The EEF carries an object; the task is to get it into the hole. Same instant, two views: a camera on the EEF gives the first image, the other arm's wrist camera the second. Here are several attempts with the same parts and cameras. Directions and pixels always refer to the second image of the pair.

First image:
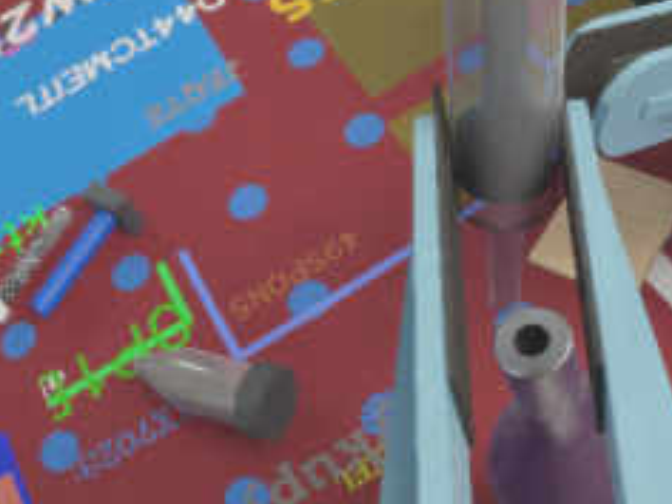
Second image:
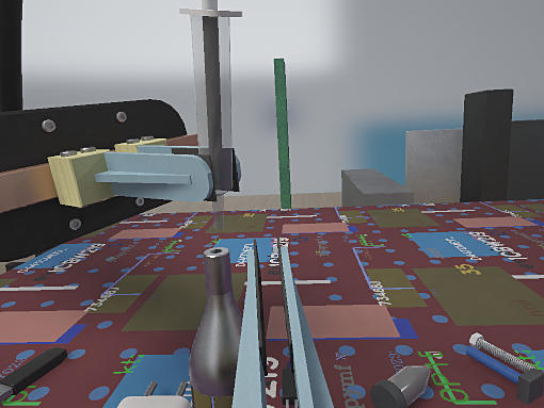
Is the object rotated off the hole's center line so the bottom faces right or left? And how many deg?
2° left
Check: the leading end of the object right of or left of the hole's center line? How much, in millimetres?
1.7 mm right
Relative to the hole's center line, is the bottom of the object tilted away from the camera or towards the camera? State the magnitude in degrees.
17° away
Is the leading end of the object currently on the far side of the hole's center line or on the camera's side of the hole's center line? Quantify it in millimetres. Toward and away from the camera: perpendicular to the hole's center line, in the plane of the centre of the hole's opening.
0.8 mm to the far side
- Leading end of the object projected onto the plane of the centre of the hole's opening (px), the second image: (220, 250)

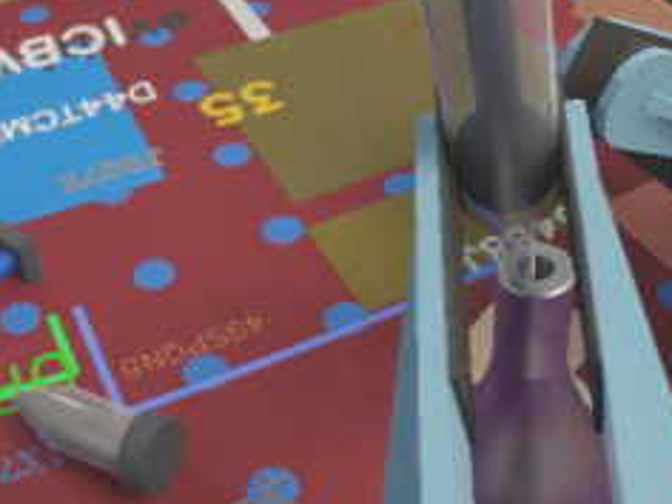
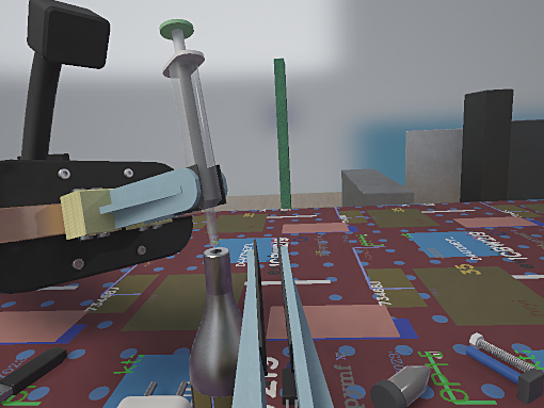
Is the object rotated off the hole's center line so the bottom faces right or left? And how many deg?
5° right
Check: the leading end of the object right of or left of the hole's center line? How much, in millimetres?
0.2 mm left
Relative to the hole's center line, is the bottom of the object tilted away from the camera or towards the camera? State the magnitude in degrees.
15° towards
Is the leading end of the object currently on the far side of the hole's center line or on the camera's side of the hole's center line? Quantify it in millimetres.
3.0 mm to the far side
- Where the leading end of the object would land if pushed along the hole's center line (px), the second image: (215, 248)
